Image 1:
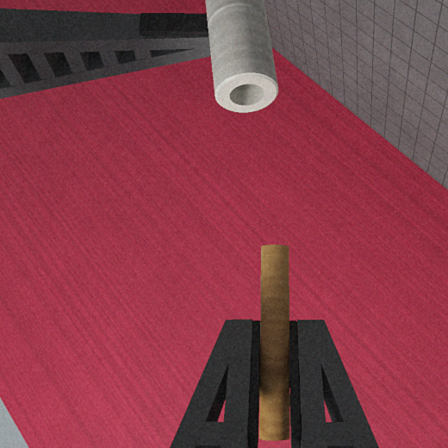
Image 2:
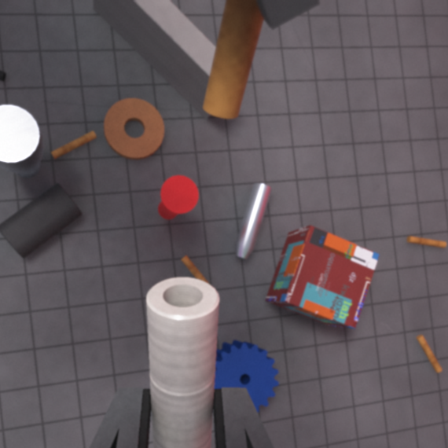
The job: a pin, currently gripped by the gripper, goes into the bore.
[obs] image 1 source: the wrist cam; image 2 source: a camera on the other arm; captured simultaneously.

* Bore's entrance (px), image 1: [247, 95]
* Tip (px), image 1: [275, 247]
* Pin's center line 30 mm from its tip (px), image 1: [274, 432]
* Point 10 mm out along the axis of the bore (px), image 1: [253, 140]
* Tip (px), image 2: [220, 110]
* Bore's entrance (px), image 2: [182, 295]
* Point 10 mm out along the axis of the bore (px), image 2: [183, 241]
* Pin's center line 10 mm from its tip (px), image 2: [240, 30]
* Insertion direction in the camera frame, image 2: [-0.02, 0.84, 0.54]
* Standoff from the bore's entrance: 29 mm
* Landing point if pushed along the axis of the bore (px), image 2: [212, 289]
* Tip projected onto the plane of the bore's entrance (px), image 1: [256, 109]

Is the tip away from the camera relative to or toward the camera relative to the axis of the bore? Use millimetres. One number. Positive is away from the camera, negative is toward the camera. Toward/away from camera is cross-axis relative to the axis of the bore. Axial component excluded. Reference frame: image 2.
2

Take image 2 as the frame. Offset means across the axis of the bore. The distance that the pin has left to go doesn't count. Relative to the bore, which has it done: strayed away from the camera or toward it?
away

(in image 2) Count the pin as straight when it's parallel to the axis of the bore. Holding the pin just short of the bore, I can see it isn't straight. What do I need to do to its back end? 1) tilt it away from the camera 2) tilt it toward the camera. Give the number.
1

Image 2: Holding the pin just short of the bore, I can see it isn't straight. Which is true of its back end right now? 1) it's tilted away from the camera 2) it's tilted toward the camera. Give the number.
2

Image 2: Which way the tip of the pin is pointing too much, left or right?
It points too much to the left.

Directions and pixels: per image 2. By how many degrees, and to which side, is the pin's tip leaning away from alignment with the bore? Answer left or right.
11 degrees, left

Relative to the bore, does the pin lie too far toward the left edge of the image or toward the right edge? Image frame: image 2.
It lies too far toward the right edge.

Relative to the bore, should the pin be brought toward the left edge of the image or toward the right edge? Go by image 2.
It should be brought toward the left edge.

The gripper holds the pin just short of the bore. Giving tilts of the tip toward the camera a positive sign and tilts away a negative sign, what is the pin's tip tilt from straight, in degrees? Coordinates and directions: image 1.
+10°

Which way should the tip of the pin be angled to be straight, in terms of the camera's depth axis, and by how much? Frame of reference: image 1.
Away from the camera, 10°
